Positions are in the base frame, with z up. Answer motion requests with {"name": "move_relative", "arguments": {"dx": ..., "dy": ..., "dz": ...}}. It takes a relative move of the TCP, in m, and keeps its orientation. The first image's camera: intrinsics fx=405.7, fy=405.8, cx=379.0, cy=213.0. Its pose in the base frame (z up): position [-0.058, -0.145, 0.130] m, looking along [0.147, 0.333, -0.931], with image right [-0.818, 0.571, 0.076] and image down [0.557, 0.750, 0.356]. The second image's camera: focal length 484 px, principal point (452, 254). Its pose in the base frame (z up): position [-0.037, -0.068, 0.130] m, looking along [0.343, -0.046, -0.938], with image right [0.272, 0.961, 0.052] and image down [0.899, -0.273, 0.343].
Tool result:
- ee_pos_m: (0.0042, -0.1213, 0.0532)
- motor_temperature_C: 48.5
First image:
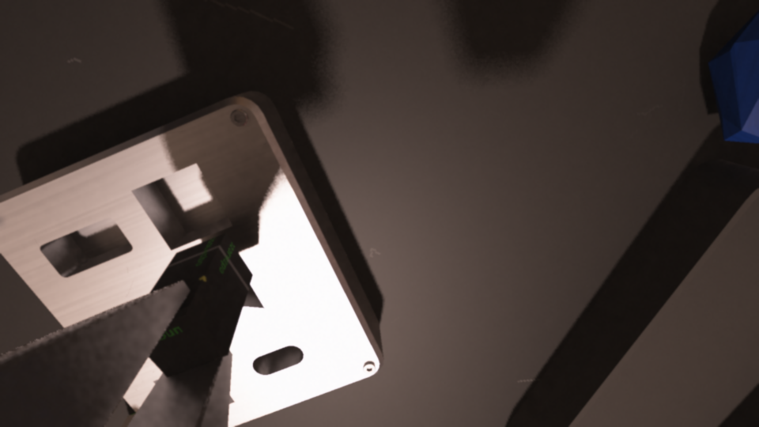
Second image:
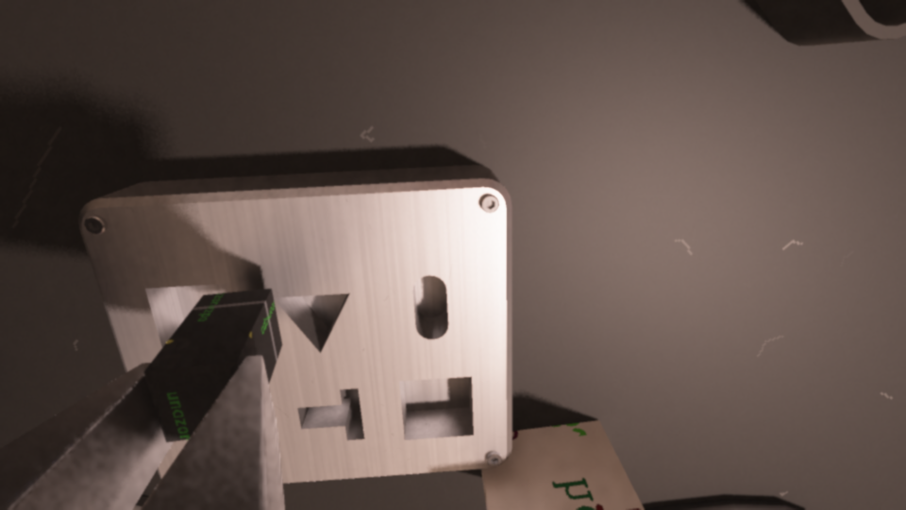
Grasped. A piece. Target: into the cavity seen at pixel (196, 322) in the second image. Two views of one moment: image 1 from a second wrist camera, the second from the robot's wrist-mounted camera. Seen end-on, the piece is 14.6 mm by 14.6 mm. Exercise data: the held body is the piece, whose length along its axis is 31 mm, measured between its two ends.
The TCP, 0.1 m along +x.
{"name": "move_relative", "arguments": {"dx": 0.1000, "dy": 0.0000, "dz": 0.0000}}
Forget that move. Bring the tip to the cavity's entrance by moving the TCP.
{"name": "move_relative", "arguments": {"dx": 0.0006, "dy": -0.0160, "dz": -0.0080}}
